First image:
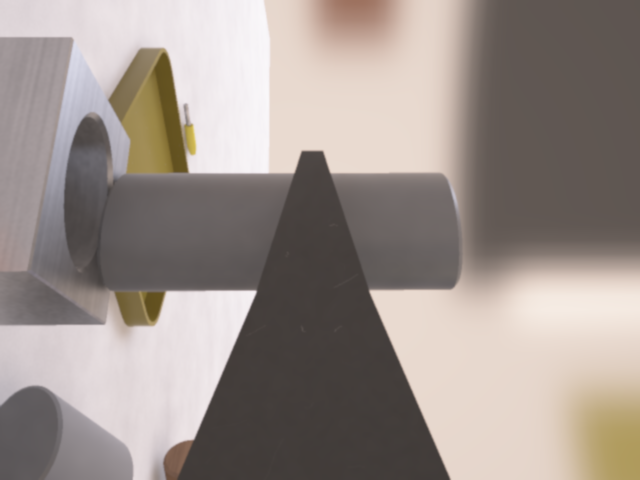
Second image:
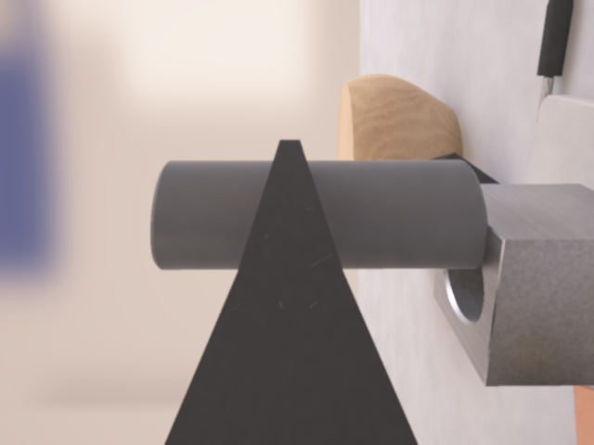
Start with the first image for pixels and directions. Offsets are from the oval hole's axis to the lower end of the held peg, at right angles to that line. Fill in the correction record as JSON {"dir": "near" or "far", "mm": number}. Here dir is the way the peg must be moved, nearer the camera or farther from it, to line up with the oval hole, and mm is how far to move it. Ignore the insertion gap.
{"dir": "near", "mm": 16.7}
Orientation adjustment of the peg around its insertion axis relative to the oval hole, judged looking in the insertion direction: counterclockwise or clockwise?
counterclockwise
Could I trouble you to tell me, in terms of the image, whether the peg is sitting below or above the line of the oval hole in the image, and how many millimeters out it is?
Below, 9.3 mm
